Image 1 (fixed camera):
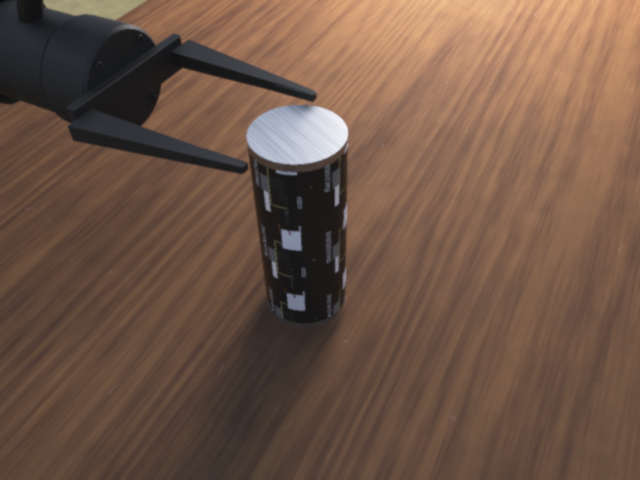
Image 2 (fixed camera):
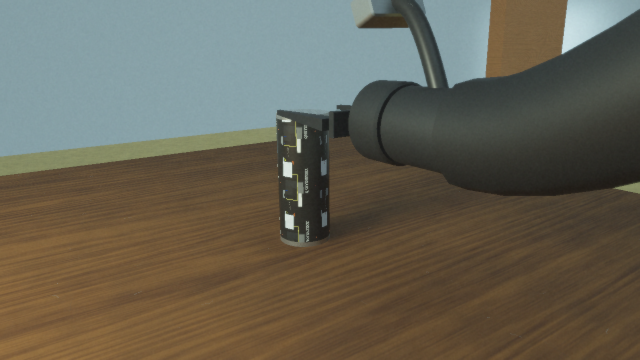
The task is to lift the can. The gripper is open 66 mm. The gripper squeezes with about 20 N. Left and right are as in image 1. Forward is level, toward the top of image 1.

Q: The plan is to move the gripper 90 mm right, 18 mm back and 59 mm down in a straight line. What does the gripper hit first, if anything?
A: The can
